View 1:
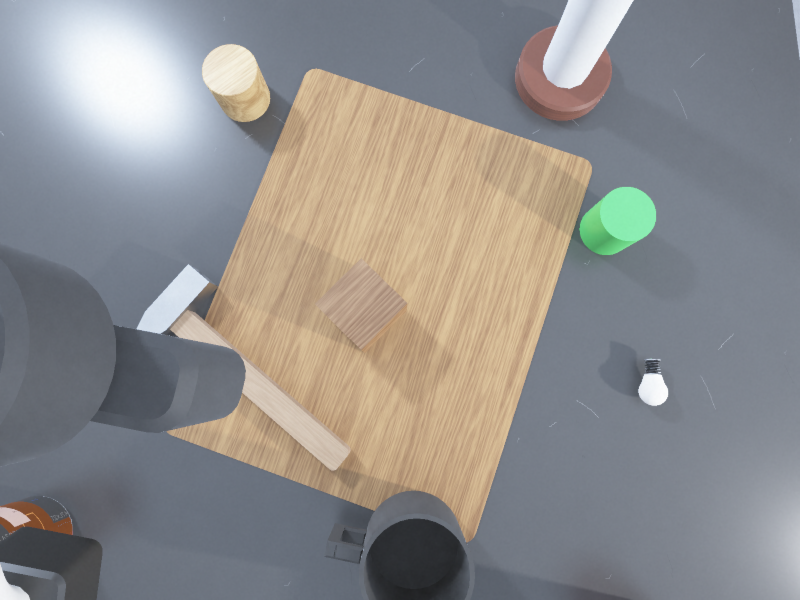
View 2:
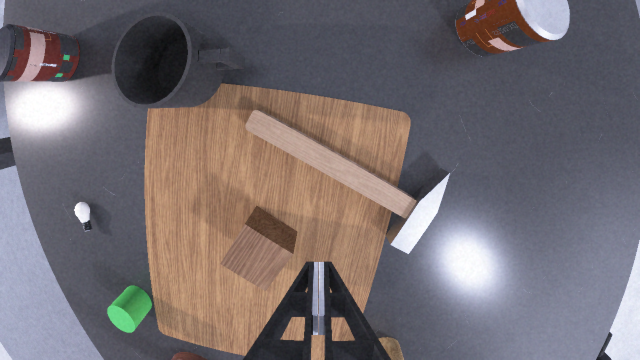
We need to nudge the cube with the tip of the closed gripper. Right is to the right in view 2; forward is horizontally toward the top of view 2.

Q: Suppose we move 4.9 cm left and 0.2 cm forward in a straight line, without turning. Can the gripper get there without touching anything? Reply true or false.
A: true
